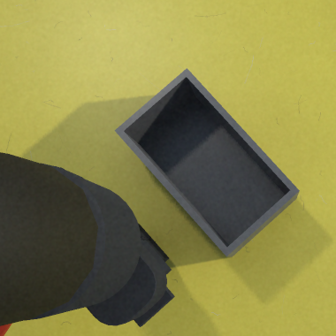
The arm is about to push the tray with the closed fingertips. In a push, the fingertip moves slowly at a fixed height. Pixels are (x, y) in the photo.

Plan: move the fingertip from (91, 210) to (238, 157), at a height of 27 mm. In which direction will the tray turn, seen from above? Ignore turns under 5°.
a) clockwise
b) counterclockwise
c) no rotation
c

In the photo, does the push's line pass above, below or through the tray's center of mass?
Through it

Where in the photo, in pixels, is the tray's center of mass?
(211, 167)

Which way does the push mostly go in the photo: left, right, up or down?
right
